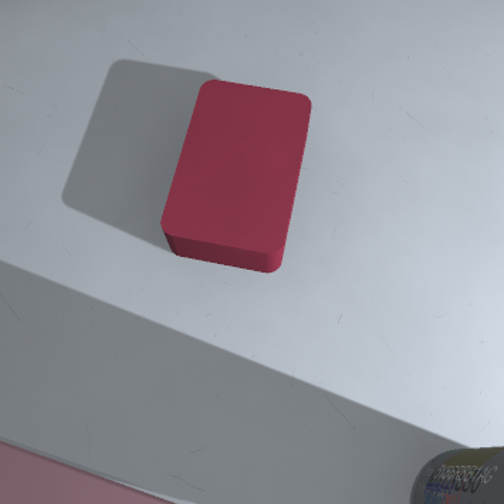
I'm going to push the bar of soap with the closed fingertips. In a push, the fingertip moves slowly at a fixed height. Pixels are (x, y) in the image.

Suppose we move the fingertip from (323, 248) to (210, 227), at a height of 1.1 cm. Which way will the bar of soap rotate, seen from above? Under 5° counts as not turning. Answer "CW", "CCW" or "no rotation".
CW

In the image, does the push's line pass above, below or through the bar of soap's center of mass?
Below it

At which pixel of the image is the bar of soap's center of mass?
(240, 174)

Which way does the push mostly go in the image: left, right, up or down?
left
